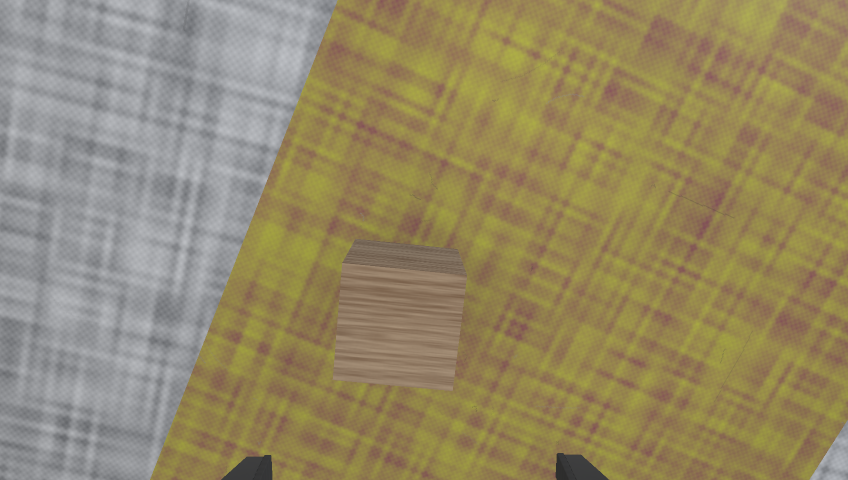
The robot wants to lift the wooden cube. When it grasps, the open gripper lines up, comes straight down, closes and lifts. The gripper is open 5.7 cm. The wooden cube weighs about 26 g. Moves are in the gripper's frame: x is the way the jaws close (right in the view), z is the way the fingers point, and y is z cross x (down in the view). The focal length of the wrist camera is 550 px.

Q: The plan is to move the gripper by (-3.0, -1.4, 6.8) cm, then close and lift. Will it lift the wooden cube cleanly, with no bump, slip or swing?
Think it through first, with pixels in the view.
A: Open fingertips: (227, 298) and (408, 298)
Their height above the table: 1.8 cm
Way in: a finger hits the wooden cube at (411, 307).
Answer: No.

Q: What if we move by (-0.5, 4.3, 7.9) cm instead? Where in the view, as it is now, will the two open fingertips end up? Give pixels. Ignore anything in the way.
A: (320, 442) and (480, 441)
